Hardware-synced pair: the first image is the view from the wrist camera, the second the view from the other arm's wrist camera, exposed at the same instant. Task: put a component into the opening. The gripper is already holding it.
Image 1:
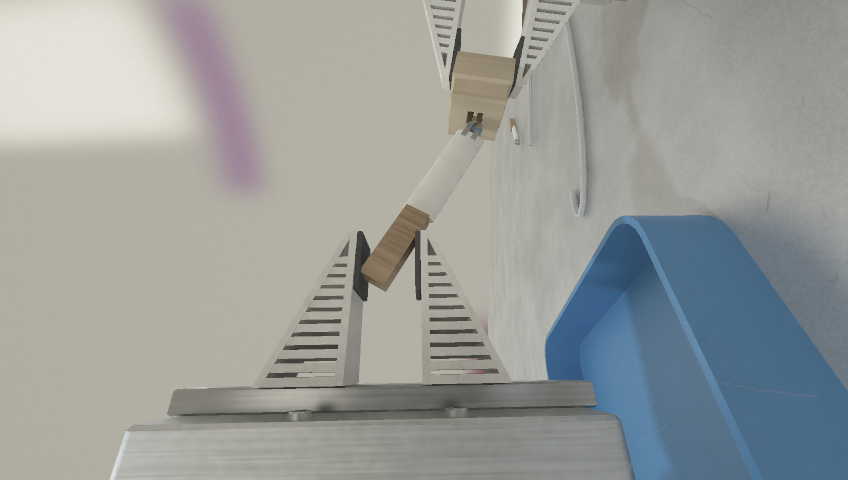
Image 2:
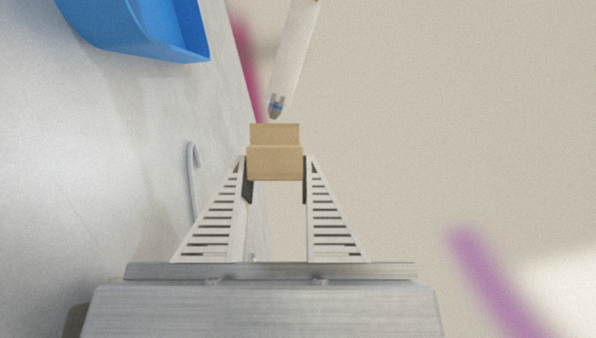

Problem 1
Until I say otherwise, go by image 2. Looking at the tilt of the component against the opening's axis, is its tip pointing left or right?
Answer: Left
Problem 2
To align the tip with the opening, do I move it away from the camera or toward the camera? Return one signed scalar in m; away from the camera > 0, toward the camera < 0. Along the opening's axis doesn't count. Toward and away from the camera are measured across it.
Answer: -0.001
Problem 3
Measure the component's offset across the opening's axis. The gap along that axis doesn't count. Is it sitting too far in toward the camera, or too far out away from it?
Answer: Too far out away from it
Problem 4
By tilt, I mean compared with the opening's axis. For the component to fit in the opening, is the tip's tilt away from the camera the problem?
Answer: Yes
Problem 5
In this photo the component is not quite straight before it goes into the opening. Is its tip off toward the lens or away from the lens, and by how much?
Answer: Away from the lens, 4°
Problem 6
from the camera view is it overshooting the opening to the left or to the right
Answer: to the left
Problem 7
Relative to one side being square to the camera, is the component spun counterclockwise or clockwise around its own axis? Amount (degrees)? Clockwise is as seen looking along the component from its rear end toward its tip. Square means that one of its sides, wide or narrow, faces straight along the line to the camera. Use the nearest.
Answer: Can't tell exactly from this view: probably between 21° clockwise and 16° counterclockwise. A closer look or another angle would help.
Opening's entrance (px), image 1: (474, 119)
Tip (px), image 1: (478, 124)
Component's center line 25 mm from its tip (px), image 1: (450, 166)
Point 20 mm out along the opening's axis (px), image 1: (468, 156)
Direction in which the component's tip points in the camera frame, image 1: [0.49, -0.77, 0.40]
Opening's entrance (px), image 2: (276, 123)
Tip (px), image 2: (272, 119)
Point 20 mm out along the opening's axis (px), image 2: (275, 76)
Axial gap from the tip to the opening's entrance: 0.002 m
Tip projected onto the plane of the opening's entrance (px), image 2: (272, 123)
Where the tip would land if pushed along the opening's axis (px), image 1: (479, 121)
